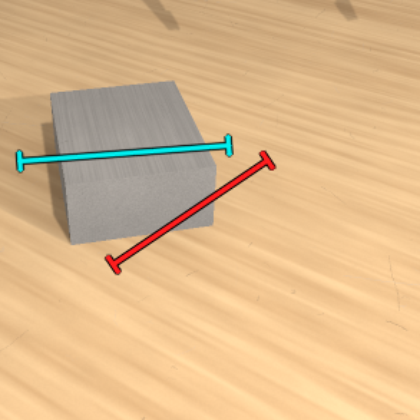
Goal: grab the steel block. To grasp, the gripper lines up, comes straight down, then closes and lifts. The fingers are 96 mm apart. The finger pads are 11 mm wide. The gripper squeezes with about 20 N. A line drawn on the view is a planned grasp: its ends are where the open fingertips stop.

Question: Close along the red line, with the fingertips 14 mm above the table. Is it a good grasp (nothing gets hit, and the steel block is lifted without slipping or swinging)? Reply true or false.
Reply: false
